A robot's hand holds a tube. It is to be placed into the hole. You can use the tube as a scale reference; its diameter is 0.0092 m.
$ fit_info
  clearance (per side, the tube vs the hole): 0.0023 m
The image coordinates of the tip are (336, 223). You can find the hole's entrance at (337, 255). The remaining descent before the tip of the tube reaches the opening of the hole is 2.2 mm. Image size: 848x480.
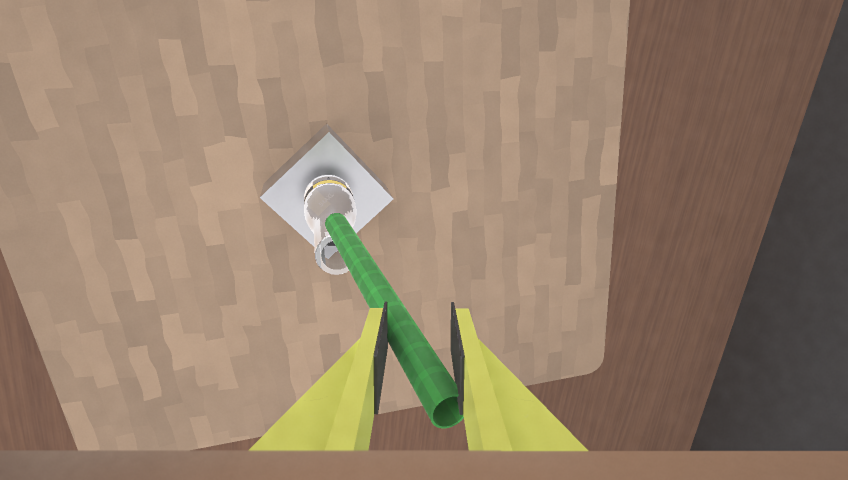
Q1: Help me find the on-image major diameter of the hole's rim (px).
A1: 32 px

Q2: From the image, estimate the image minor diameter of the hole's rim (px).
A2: 29 px

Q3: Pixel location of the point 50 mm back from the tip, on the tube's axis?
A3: (367, 275)

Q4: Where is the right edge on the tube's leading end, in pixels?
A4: (346, 220)

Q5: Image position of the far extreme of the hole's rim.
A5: (339, 269)

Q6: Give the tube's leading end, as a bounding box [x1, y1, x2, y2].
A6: [325, 212, 346, 233]

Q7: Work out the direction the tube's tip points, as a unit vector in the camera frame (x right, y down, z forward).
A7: [-0.35, -0.38, 0.86]

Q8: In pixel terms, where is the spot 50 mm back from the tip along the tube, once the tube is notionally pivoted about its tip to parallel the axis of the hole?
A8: (344, 271)

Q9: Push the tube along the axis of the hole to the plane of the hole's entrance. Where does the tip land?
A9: (335, 221)

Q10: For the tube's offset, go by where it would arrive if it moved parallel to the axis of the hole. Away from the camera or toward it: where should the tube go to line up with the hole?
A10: Away from it

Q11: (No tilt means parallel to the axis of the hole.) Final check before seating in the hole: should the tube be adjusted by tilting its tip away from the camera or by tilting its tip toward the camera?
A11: It should be adjusted by tilting its tip 4° away from the camera.
